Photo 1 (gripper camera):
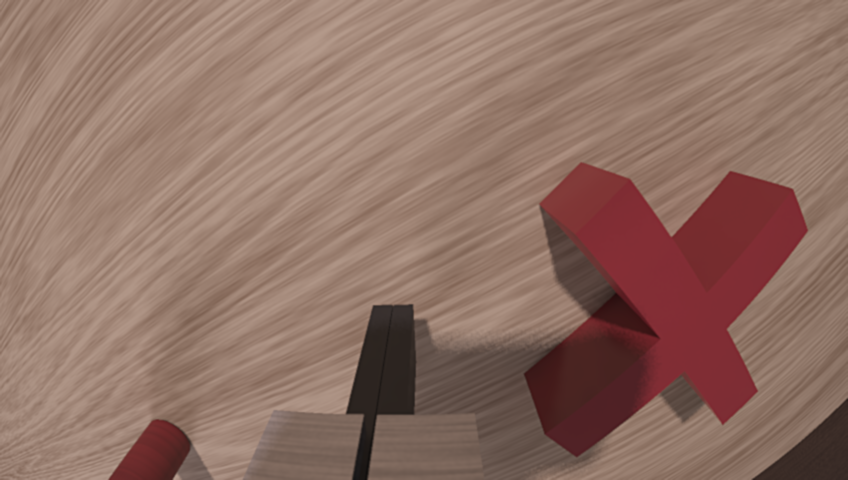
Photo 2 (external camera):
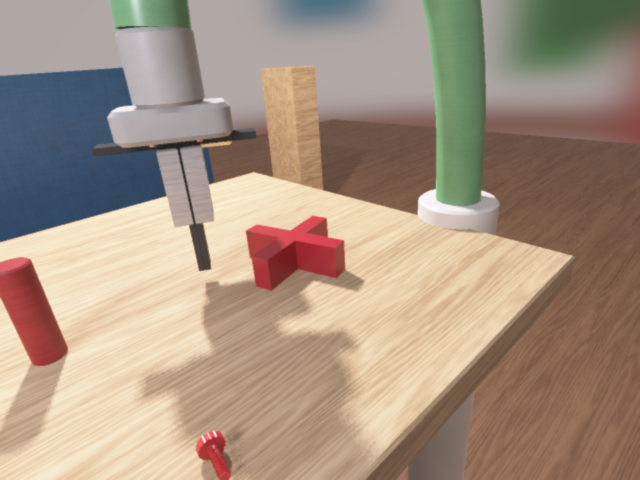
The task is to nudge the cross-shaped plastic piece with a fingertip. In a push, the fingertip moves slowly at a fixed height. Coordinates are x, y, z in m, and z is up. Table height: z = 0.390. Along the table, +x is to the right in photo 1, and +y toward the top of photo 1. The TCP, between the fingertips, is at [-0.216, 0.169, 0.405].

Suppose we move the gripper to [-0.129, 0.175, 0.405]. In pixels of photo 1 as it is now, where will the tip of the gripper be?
[679, 305]

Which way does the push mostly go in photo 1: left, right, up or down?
right

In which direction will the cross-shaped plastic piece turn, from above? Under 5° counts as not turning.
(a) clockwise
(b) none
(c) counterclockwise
b
